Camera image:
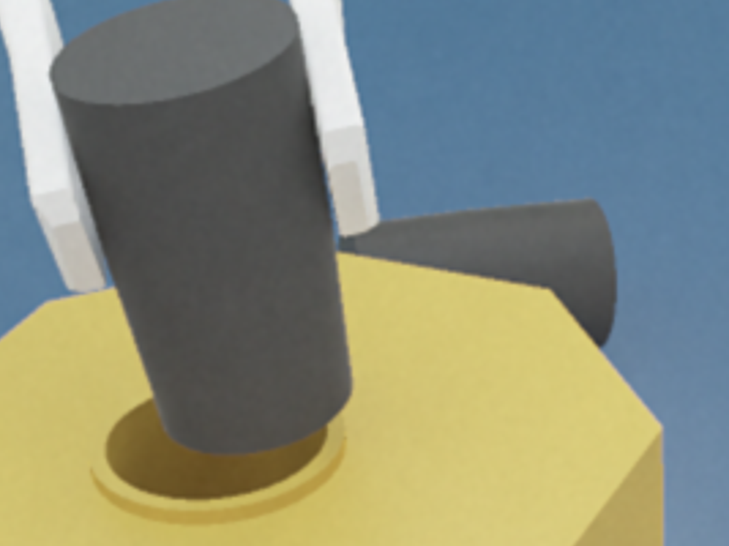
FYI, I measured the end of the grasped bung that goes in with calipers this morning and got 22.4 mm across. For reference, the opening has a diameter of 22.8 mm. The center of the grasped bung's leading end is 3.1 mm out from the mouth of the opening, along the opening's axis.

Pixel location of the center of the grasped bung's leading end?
(257, 398)

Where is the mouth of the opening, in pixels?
(216, 437)

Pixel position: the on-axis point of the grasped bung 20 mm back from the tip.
(216, 226)

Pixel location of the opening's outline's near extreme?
(222, 498)

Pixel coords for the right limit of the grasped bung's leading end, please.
(353, 378)

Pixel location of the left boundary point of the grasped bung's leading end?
(161, 419)

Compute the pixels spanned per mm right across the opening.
9.9

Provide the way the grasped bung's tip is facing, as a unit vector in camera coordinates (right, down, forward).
[0.21, 0.84, 0.50]

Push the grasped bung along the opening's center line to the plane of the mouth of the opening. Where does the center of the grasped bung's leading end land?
(260, 425)

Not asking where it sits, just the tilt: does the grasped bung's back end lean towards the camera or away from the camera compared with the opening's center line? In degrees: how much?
0 degrees

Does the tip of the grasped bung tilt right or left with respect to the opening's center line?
right

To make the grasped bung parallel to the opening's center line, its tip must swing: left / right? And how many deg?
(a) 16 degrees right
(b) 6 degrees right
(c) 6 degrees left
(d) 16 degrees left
c

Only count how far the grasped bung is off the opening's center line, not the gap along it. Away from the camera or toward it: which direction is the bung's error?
Away from the camera.

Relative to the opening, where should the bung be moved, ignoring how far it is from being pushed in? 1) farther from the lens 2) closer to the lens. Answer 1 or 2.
2
